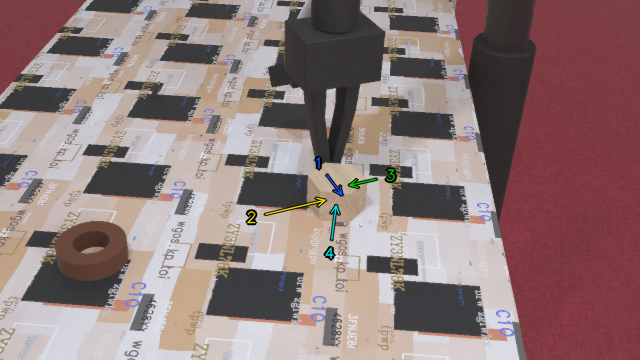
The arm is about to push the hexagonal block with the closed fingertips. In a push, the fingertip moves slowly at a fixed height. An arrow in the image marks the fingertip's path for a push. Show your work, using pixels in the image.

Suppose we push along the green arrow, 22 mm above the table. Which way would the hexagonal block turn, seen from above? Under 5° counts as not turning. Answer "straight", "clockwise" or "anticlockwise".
Center of mass: (336, 192)
Path: (376, 179) to (349, 185)
The line of the push goes through the center of mass.
That leaves almost no lever to turn it.
Answer: straight
